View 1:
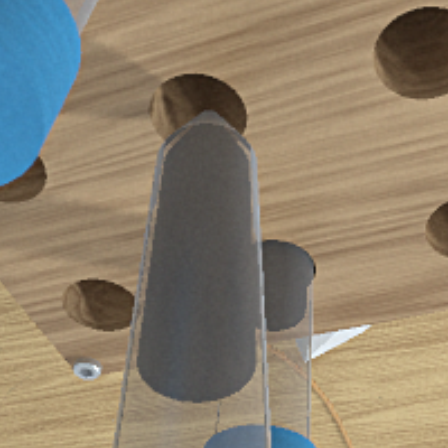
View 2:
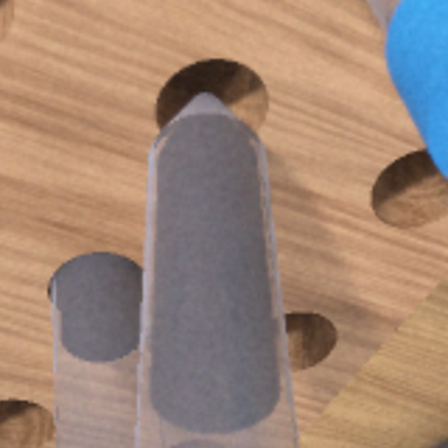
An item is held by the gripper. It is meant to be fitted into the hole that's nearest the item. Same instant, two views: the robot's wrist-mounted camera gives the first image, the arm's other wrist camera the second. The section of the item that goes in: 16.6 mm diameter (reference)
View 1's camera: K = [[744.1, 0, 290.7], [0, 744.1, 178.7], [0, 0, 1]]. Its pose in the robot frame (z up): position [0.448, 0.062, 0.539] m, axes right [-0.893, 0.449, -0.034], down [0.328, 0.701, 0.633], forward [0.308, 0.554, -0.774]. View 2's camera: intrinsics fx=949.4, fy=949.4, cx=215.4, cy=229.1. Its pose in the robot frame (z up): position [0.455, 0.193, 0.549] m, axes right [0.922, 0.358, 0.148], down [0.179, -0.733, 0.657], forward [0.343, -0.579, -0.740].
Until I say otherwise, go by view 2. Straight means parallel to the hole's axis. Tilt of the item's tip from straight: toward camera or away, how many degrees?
Away, 3°
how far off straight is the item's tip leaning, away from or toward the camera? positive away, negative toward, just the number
+3°
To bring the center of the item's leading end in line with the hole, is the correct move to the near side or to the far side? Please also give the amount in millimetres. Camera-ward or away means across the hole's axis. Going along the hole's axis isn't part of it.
1.9 mm to the far side
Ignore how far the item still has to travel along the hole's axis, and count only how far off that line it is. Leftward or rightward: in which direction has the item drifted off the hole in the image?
Leftward
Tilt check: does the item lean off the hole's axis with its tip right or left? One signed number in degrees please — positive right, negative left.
+7
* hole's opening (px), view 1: (198, 115)
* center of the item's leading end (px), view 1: (209, 120)
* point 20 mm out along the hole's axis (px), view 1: (182, 186)
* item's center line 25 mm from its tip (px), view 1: (205, 203)
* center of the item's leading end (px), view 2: (205, 104)
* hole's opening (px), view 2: (212, 108)
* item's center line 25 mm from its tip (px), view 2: (208, 207)
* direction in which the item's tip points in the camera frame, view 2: [-0.03, -0.65, 0.76]
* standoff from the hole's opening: 1.2 mm
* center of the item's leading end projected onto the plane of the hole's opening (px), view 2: (204, 100)
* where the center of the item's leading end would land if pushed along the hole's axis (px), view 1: (209, 116)
